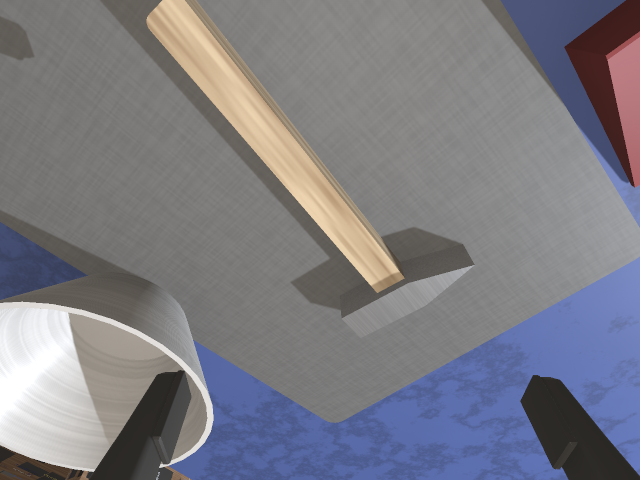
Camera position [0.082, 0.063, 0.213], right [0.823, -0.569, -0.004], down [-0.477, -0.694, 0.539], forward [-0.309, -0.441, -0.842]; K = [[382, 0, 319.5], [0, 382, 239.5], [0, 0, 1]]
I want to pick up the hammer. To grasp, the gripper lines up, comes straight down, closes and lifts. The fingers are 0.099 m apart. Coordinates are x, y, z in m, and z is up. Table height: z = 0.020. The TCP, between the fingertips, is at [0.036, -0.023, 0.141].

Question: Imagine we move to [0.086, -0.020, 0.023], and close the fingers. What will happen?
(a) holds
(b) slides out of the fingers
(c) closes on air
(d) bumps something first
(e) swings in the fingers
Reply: d
